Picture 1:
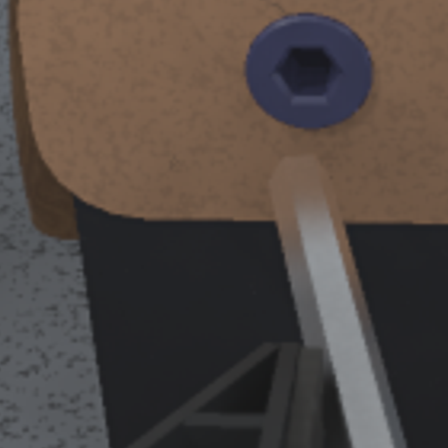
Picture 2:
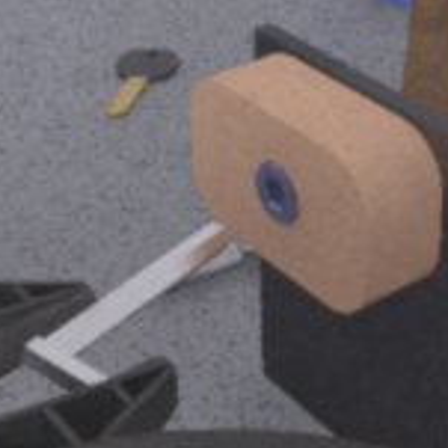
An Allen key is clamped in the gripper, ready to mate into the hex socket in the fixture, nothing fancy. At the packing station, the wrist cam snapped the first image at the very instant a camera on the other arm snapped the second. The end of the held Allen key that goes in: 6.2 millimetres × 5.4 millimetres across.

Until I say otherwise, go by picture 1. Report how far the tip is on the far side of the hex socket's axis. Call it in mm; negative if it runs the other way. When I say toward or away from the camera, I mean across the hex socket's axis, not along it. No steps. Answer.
4.1
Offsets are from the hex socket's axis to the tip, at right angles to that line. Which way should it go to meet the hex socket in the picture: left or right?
Left
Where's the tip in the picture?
[298, 176]
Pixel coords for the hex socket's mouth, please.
[308, 75]
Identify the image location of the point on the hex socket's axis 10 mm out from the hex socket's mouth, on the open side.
[299, 121]
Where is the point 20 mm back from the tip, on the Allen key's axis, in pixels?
[328, 296]
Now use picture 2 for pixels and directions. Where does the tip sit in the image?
[219, 235]
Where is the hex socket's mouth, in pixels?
[273, 194]
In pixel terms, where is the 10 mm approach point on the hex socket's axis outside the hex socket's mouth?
[234, 210]
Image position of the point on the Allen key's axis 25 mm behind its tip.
[133, 297]
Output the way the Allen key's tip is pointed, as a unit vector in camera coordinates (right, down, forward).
[0.66, -0.39, 0.64]
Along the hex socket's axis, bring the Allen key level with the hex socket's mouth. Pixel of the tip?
[274, 211]
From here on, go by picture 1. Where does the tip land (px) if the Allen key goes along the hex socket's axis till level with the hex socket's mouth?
[310, 109]
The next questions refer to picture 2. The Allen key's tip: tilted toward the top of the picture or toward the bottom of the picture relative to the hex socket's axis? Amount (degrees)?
10° up
